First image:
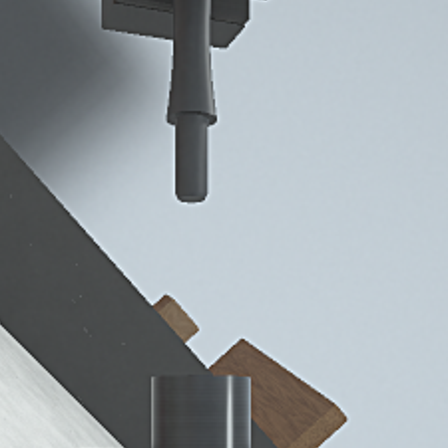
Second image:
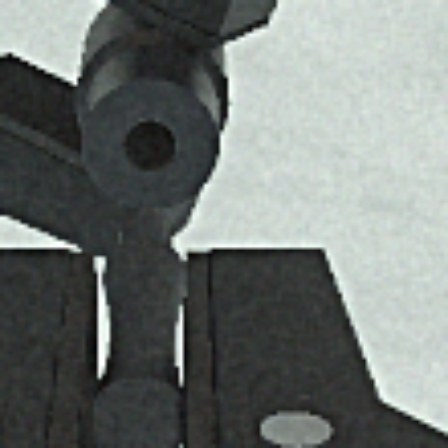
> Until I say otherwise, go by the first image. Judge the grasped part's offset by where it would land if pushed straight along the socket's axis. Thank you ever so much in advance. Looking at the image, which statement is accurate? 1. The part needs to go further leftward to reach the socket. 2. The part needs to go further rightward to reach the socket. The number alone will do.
2
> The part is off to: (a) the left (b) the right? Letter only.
a
